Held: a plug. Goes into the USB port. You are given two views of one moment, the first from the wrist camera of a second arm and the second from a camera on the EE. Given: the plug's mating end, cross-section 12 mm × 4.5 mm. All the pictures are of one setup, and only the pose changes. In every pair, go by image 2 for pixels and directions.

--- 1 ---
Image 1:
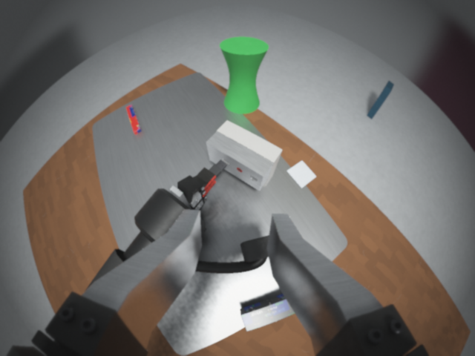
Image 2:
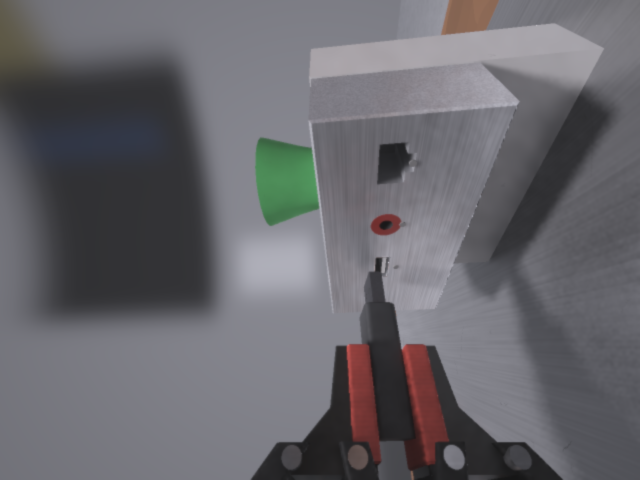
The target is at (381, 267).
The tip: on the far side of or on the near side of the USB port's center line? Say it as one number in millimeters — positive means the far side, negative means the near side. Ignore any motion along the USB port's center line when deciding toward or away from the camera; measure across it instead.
0.0
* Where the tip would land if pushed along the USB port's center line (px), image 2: (370, 268)

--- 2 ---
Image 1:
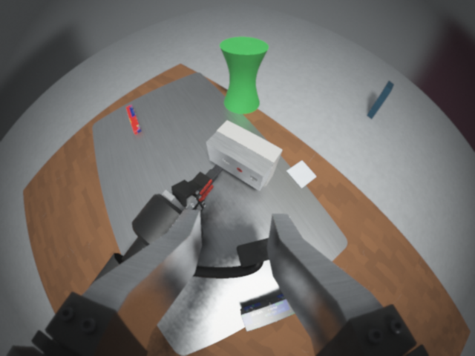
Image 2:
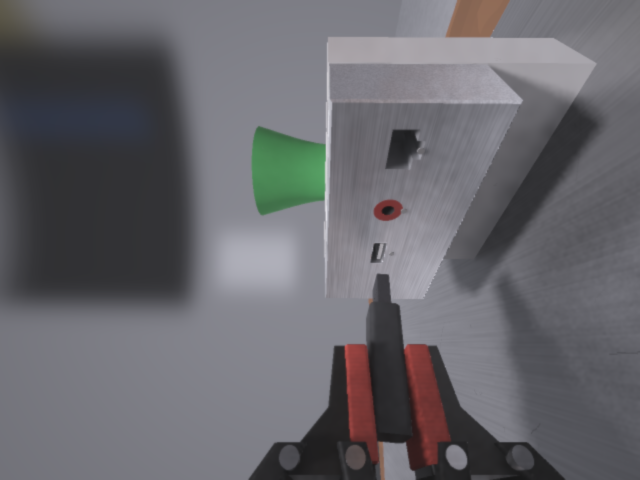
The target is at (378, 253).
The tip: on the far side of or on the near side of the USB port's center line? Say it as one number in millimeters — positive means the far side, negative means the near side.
2.8
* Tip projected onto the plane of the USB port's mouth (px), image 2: (376, 257)

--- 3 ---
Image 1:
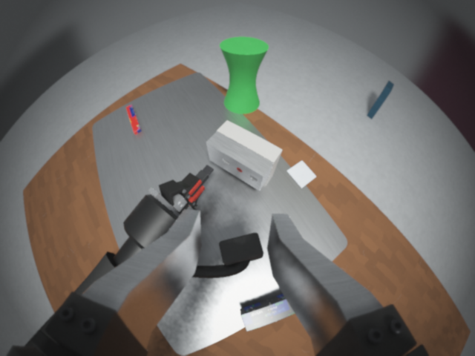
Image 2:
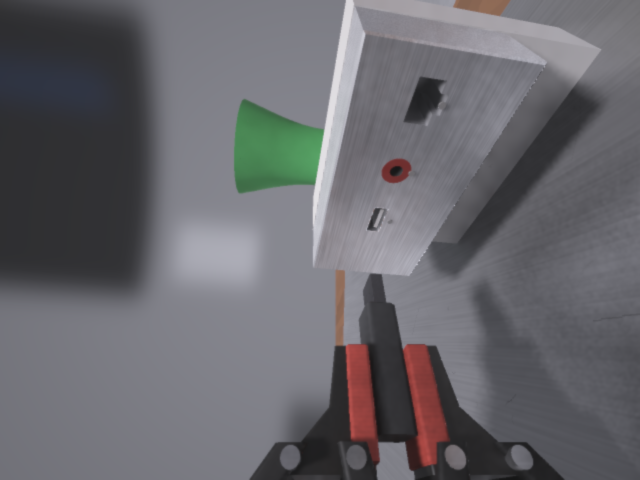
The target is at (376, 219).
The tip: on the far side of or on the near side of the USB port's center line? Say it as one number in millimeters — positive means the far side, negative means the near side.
12.0
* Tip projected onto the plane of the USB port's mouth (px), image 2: (366, 241)

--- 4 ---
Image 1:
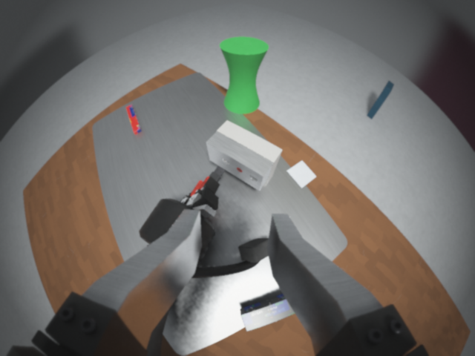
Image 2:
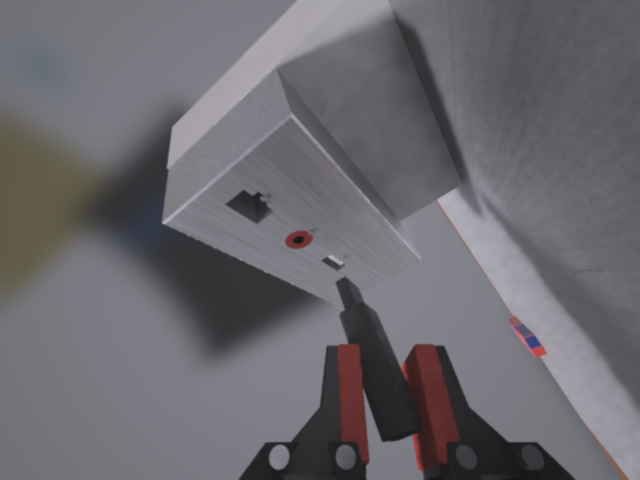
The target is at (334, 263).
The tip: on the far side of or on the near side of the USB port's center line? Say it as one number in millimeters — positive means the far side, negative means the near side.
-0.8
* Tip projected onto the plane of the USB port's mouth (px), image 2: (338, 260)

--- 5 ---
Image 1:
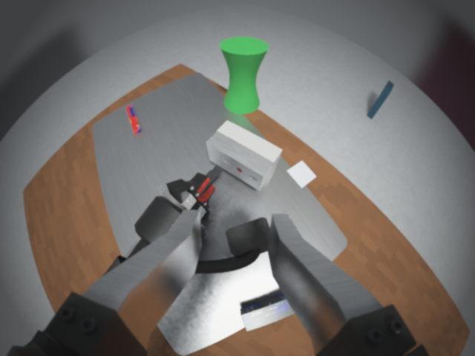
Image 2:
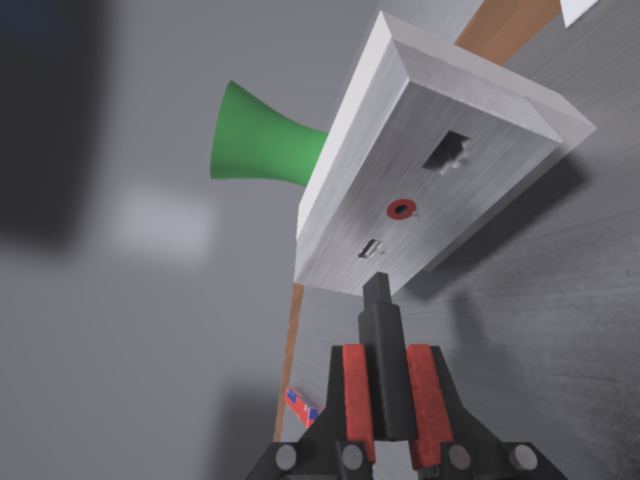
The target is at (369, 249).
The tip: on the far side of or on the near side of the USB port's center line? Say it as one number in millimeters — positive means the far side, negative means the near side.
3.5
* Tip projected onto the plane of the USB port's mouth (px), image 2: (371, 254)
